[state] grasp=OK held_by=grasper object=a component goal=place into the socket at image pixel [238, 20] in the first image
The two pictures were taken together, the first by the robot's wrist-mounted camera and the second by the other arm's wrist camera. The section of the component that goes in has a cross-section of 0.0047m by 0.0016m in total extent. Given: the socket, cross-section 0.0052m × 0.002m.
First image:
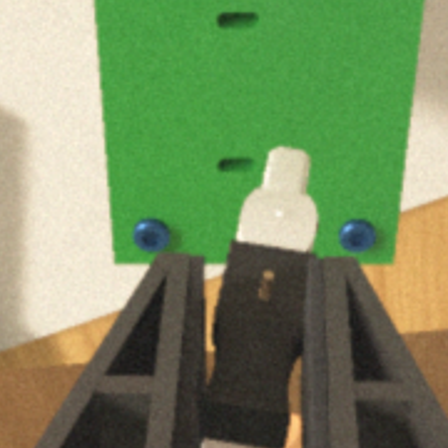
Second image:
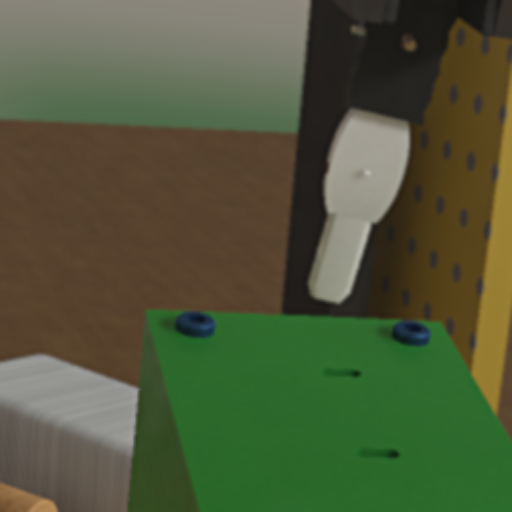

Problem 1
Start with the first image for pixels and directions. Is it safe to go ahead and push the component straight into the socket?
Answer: No. Swing the component's tail end 7 deg right and 4 deg farther from the camera, pivoting on its tip. Roll it 6 deg counterclockwise, as seen from its tail end. Shift the component 5.4 mm left and 9.6 mm closer to the camera. Then slide it straight in.
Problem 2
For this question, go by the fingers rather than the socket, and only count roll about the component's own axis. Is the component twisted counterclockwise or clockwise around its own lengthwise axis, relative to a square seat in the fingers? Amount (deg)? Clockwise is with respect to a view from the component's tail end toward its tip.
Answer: Clockwise, 6 deg
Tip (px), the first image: (290, 153)
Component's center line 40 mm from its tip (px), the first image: (252, 370)
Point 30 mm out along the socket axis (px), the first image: (239, 155)
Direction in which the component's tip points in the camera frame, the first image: [0.13, -0.59, 0.80]
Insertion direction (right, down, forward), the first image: [0.01, -0.64, 0.76]
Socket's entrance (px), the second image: (377, 453)
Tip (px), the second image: (326, 297)
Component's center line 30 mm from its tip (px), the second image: (402, 42)
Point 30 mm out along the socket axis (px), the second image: (419, 200)
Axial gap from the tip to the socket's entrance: 14.5 mm
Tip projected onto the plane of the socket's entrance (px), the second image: (309, 413)
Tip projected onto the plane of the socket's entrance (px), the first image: (286, 90)
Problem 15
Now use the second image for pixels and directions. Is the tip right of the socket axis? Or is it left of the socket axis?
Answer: Left
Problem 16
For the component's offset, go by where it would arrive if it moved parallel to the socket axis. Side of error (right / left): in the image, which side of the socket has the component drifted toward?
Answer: Left
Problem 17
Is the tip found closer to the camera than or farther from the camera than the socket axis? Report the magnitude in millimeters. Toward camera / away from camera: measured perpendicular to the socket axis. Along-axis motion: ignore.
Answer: Farther, 7.3 mm
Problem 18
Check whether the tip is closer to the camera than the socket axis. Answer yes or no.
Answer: No
